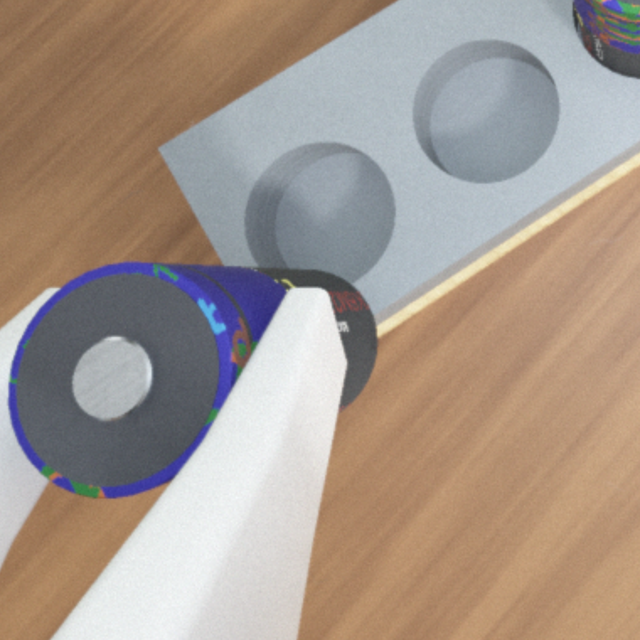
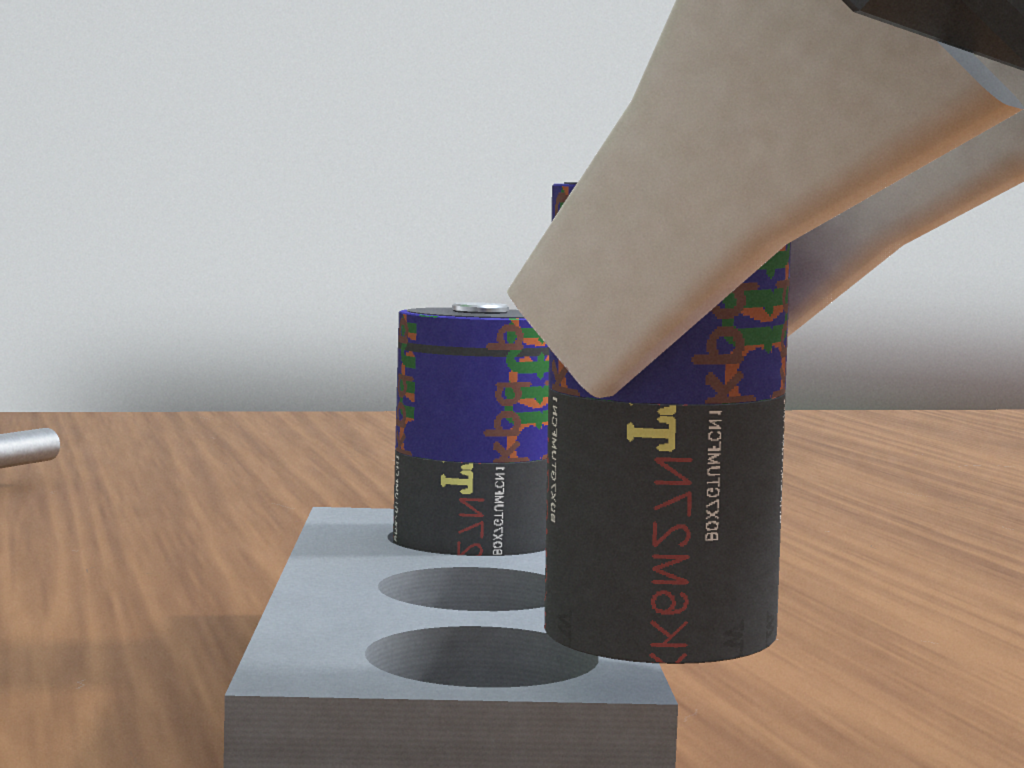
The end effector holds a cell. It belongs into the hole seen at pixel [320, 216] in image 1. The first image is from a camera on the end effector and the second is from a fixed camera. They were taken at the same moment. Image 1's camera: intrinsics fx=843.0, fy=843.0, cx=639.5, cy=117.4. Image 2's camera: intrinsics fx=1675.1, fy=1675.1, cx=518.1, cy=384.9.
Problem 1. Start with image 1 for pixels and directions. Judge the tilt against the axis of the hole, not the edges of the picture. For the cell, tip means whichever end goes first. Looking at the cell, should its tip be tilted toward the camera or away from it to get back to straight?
away
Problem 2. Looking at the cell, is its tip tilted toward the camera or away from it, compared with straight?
toward
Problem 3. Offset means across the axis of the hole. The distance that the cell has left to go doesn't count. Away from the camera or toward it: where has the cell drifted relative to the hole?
Toward it
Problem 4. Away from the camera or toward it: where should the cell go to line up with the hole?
Away from it
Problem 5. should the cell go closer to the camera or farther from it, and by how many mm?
farther from the camera, 1.5 mm
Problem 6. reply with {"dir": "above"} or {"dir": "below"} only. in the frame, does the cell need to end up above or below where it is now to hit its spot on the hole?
{"dir": "above"}
